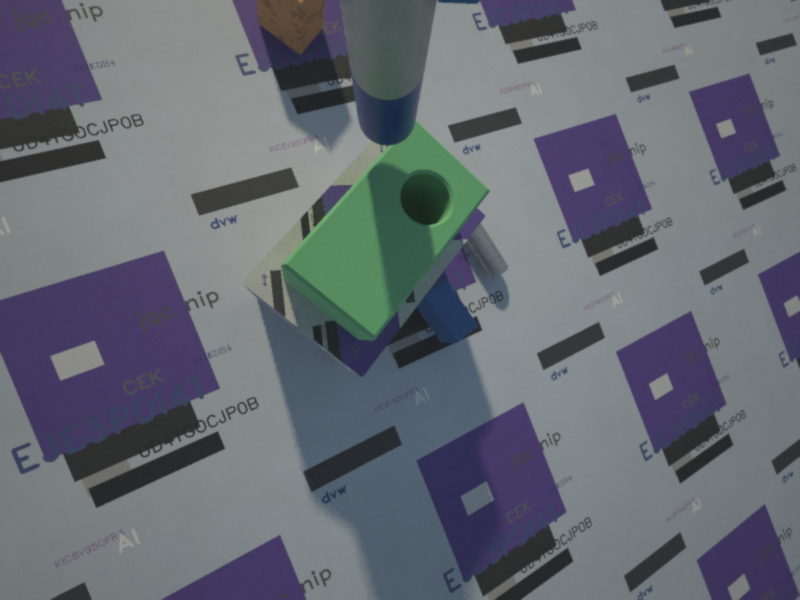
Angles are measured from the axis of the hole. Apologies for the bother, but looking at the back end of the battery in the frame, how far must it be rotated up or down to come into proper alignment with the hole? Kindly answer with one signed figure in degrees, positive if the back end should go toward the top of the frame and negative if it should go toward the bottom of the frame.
+6°
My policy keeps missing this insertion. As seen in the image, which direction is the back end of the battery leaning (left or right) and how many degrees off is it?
Left, 13 degrees
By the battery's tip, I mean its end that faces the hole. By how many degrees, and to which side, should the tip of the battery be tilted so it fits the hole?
13° to the left
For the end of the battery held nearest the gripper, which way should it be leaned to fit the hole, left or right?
right
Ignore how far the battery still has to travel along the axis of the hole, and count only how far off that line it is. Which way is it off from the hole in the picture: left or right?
Left
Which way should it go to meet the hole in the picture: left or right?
Right
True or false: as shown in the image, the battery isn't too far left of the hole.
False
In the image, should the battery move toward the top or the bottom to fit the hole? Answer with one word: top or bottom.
bottom
